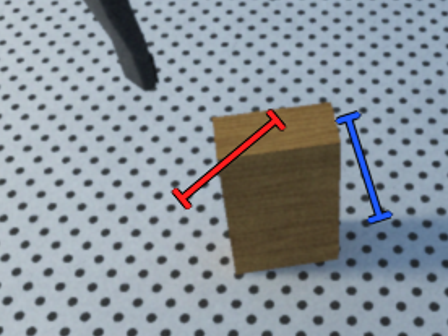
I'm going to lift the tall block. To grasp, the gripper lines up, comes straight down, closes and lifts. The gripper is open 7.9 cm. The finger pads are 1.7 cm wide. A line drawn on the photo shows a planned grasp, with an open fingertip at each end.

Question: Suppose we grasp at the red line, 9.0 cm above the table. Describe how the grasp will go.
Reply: It slips out as the fingers close.
